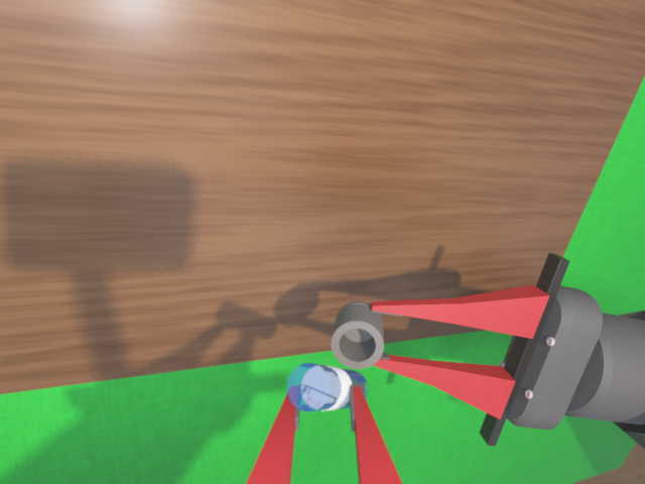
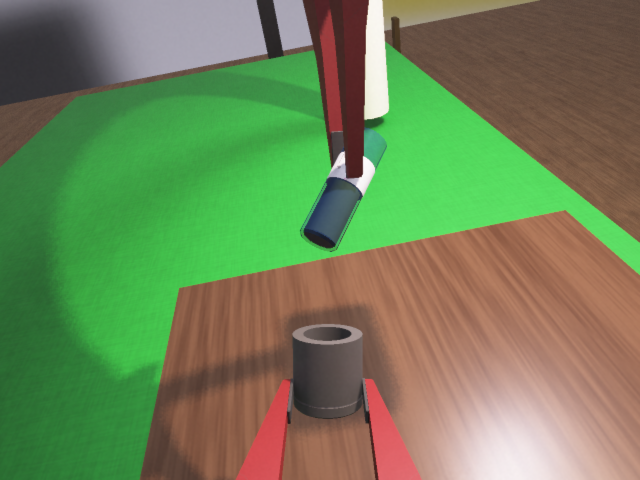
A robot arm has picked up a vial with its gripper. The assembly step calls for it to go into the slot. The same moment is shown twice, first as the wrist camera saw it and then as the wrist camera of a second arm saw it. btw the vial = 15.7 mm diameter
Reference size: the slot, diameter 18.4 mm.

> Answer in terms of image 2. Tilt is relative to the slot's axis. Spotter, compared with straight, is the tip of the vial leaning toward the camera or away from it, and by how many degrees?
Toward the camera, 24.4°

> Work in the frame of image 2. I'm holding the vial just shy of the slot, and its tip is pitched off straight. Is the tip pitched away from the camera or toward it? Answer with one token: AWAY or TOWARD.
TOWARD

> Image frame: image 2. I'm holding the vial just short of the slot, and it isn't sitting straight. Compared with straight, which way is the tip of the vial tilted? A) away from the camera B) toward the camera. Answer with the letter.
B

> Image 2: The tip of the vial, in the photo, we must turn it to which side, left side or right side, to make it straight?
right

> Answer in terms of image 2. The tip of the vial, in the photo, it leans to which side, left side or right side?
left

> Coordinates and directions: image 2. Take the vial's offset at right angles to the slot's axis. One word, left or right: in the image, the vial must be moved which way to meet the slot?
right

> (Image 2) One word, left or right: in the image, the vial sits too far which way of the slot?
left

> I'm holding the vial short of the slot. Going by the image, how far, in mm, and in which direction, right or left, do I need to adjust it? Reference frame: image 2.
3.5 mm, right
